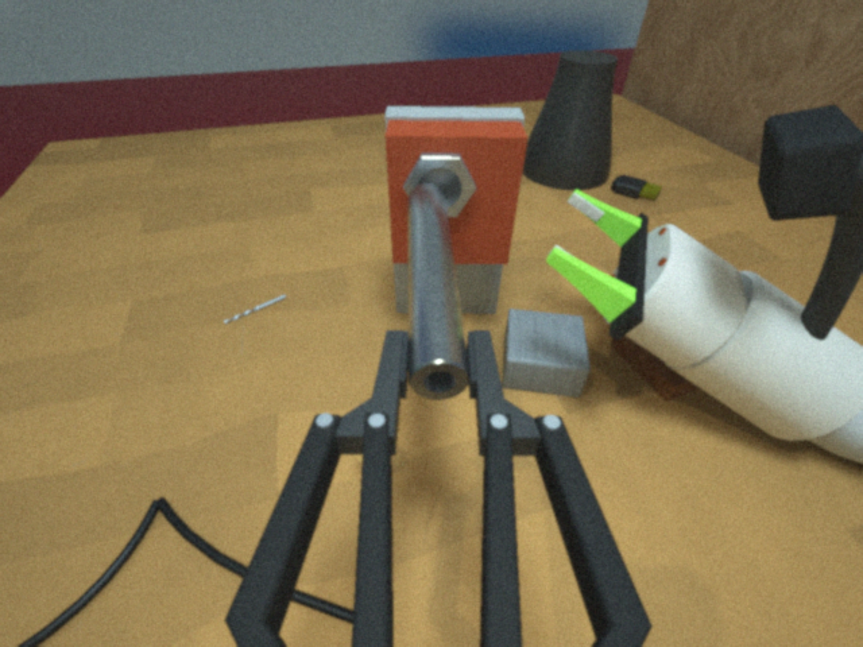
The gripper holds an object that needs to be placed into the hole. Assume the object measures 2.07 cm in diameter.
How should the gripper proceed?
Swing the object's rear end 2° left, pivoting on its tip. Shift the object 7.2 mm right and 1.5 mm closer to the camera. Then slide it straight in.
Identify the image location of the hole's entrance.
(439, 188)
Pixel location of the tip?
(427, 201)
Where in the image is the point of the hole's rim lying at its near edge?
(440, 167)
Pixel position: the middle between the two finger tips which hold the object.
(438, 340)
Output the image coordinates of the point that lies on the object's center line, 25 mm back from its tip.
(428, 224)
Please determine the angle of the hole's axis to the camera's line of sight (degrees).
26
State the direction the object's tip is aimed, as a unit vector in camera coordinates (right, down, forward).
[-0.04, -0.68, 0.73]
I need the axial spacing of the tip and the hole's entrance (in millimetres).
11.4
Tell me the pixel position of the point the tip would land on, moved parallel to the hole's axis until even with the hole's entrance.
(427, 191)
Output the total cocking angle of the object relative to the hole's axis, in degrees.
2
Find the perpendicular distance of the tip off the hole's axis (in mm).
7.3
